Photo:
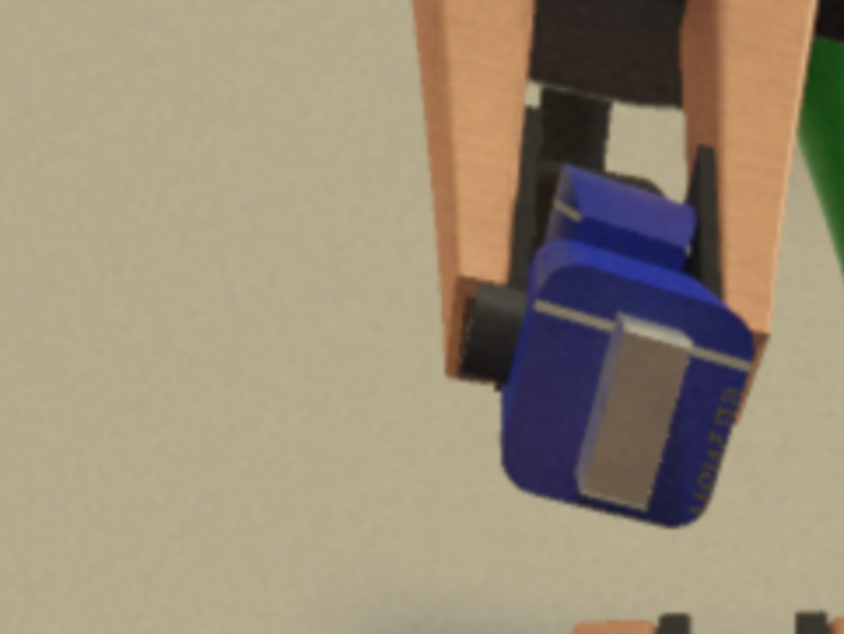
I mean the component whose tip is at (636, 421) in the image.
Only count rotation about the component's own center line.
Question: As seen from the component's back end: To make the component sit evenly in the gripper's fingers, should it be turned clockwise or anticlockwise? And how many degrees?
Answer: 6° clockwise
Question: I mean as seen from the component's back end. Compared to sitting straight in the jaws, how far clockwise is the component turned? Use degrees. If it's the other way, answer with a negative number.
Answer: -6
